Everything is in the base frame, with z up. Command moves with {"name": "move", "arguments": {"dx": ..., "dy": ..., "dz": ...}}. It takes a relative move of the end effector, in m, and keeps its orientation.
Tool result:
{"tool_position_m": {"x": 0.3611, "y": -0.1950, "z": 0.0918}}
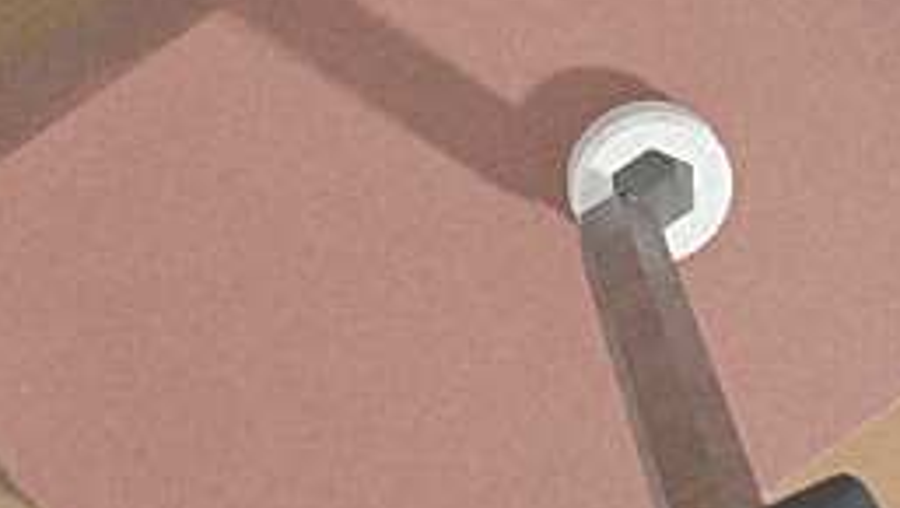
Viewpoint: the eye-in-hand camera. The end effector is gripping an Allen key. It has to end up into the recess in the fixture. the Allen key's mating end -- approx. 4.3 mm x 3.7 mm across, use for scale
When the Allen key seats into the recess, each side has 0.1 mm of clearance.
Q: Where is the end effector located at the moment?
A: {"x": 0.3611, "y": -0.1950, "z": 0.0918}
